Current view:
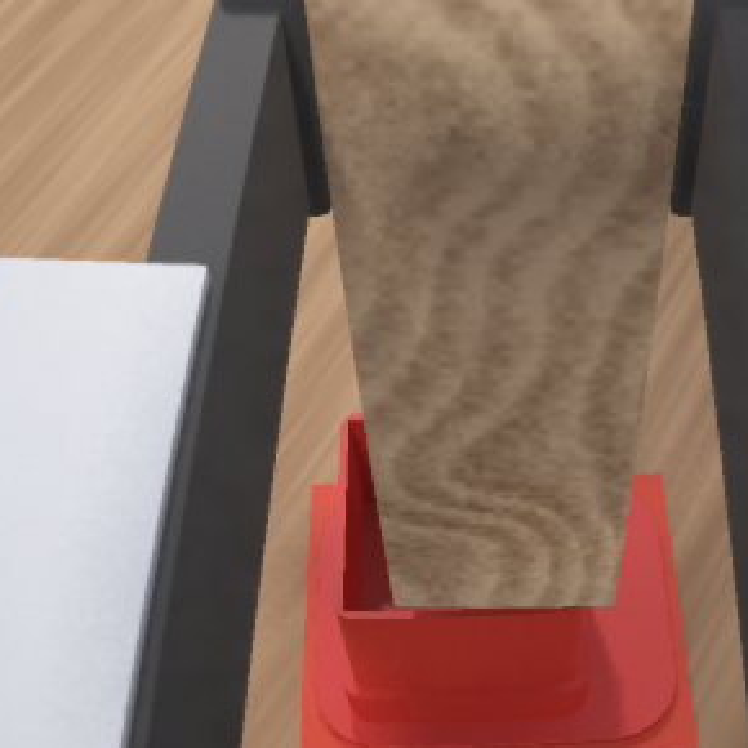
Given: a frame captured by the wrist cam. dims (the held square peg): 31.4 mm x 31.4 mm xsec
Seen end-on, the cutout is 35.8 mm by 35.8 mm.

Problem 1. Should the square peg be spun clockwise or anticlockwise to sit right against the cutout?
anticlockwise
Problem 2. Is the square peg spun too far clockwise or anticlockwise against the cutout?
clockwise
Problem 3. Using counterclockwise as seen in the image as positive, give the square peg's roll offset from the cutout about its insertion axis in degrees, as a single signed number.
-3
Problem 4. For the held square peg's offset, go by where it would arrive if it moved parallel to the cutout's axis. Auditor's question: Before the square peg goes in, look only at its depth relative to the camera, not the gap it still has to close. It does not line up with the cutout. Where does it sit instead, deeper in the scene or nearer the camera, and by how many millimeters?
Nearer the camera, 7.2 mm
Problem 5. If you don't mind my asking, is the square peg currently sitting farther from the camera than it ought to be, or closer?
closer
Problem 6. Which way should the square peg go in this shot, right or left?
It should go left.
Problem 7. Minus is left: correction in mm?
-7.2 mm
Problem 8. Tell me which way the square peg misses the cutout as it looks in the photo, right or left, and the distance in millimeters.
Right, 7.2 millimeters
